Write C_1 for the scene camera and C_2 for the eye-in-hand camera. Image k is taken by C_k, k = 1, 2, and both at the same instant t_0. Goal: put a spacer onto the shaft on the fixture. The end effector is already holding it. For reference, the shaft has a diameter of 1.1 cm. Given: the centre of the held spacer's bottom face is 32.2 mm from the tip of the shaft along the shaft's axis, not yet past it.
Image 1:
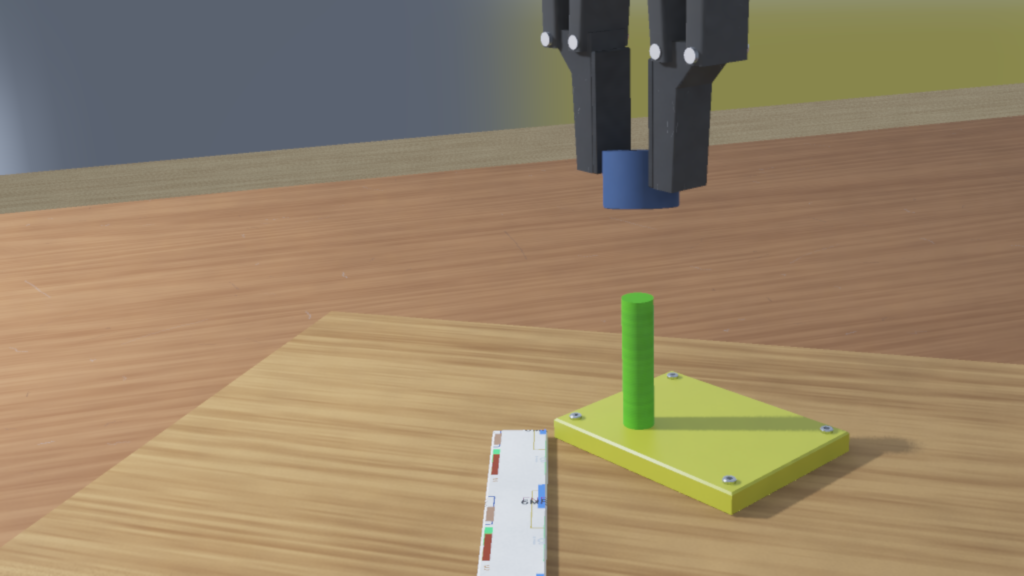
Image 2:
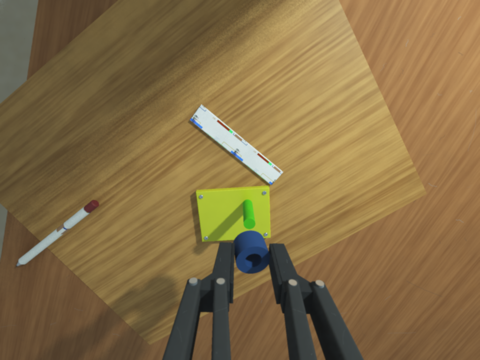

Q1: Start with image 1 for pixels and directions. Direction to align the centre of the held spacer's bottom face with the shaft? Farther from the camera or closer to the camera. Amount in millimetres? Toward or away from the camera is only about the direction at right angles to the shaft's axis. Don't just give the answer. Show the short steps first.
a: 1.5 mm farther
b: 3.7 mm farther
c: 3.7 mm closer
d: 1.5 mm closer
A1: Image 1: leading end at (641, 207), shaft at (637, 297)
Image 2: leading end at (248, 243), shaft at (249, 223)
Let g be the gap along the axis, d the offset away from image 1's camera, and s the offset to the right in image 1
s ≈ 1.5 mm
In image 1 it looks 30.0 mm out along the axis: 0.95 g + 0.32 d = 30.0
In image 2 it looks -2.1 mm across the axis (right is positive): 0.66 d - 0.75 s = -2.1
Solving: g = 32.1 mm, d = -1.5 mm
Answer: a
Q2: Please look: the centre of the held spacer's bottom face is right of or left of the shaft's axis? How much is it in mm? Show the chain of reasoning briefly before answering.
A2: Leading end at (641, 207), shaft at (637, 297)
Gap along the axis ≈ 32.2 mm
Pushed straight on, it lands at (642, 299)
Its miss has a component of 4.5 px right
Scale that way ≈ 2.96 px/mm
Offset = 4.5 / 2.96 = 1.5 mm
Answer: right, 1.5 mm
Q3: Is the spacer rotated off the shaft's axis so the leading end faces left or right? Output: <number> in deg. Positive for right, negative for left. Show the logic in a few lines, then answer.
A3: Leading end at (641, 207)
10 mm back along its center line: (640, 176)
If it were straight, that would be at (640, 177)
The difference has a component of 0.1 px left
At about 3.06 px/mm, that's 0.1 / 3.06 = 0.0 mm
Its tail end leans asin(0.0 / 10) = 0° that way
Answer: 0
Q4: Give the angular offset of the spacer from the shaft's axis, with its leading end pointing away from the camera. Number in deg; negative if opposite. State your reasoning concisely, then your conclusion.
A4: Leading end at (641, 207)
10 mm back along its center line: (640, 176)
If it were straight, that would be at (640, 177)
The difference has a component of 1.3 px farther from the camera
At about 0.69 px/mm, that's 1.3 / 0.69 = 1.9 mm
Its tail end leans asin(1.9 / 10) = 11° that way, so its leading end points closer to the camera
Answer: -11
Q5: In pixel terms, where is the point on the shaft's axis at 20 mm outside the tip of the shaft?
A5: (636, 241)
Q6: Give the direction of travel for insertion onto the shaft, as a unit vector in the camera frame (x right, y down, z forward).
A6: [0.04, 0.95, 0.31]
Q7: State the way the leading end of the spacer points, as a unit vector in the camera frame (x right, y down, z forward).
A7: [0.03, 0.99, 0.13]
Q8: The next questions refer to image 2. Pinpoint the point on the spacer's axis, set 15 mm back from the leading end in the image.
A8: (252, 256)
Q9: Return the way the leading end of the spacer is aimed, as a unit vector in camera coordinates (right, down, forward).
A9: [-0.14, -0.40, 0.90]
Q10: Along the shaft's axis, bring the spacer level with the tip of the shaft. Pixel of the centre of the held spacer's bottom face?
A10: (247, 223)
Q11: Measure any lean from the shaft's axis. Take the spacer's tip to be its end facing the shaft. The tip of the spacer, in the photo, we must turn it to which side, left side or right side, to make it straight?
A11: right
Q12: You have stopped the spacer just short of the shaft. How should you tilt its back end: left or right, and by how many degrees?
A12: Left, 7°
